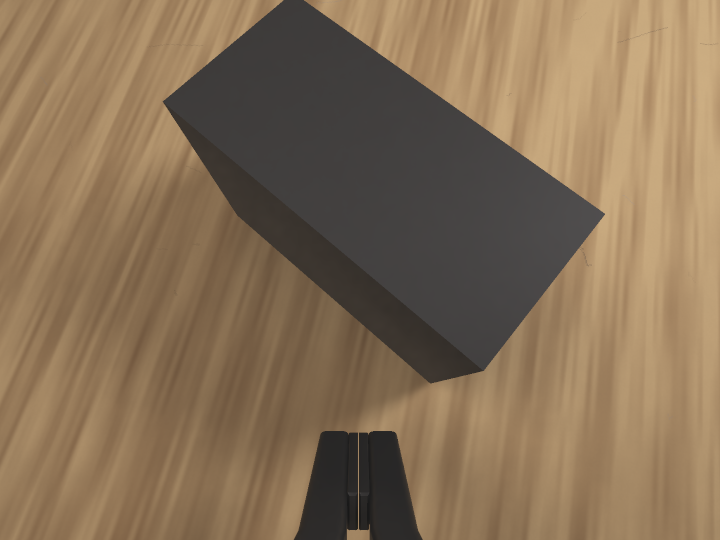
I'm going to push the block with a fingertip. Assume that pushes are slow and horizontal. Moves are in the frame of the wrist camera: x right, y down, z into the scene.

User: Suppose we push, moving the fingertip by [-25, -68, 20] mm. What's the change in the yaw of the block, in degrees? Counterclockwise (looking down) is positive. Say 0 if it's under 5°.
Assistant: -13
